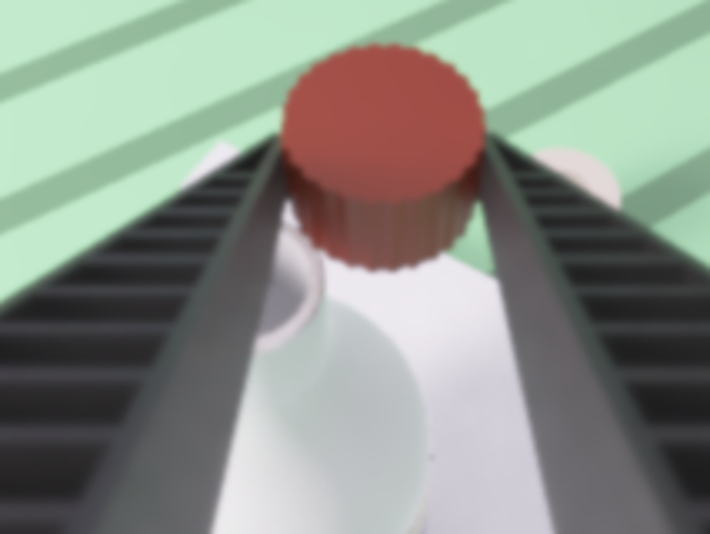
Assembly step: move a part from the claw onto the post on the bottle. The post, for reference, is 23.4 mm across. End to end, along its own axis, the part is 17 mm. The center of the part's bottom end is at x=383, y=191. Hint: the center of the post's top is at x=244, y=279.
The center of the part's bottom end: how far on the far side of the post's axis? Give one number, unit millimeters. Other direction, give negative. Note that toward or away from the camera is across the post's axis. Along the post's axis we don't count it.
+11.7
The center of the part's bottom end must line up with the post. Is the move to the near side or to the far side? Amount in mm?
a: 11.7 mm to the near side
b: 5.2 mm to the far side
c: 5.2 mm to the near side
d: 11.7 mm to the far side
a
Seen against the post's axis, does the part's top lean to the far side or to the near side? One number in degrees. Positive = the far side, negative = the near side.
0
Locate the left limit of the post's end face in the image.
x=165, y=287
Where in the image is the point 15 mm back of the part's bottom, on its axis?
x=383, y=128
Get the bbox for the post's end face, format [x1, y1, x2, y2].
[165, 214, 322, 351]
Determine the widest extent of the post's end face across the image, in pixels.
159 px
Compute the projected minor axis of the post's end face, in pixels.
135 px
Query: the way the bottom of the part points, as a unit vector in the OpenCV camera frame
[0.00, 0.66, 0.75]
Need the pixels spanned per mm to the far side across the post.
6.1
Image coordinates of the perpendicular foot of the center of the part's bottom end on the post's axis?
x=242, y=273
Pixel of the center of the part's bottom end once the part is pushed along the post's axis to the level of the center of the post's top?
x=383, y=198
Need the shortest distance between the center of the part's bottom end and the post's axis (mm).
24.4 mm
